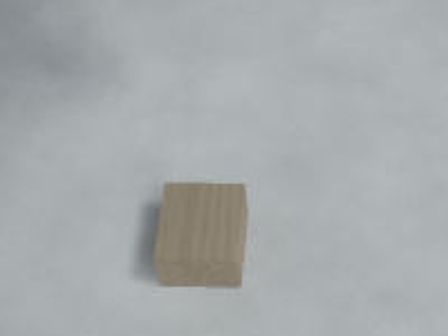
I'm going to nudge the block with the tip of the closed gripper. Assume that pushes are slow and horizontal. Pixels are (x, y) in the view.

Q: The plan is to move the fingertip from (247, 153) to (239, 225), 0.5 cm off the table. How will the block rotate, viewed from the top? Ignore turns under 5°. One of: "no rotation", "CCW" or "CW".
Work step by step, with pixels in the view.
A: In the view, it goes mostly down.
The center of mass is at (202, 234). Projected to the push's height, it's at (203, 238).
The push's line passes right of the center of mass.
Pushing down, right of the center of mass, turns it clockwise.
Answer: CW
